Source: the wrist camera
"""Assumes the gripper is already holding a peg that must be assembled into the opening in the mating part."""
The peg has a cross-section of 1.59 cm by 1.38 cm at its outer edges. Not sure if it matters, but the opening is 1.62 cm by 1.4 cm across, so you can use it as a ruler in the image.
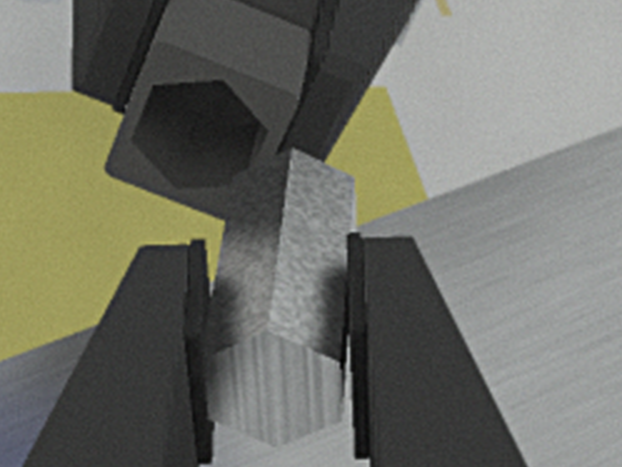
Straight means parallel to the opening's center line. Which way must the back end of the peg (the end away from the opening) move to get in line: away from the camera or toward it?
Toward it
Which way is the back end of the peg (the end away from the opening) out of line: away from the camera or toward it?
Away from the camera
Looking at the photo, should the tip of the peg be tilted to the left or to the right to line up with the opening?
To the right.
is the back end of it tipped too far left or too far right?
right
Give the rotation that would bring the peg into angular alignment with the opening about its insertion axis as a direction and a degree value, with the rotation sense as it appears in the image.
clockwise 24 deg
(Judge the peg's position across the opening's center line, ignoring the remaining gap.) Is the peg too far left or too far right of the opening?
right
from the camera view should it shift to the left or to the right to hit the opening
to the left
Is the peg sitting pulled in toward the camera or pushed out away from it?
Pushed out away from the camera, 4 mm.
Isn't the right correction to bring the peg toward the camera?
Yes
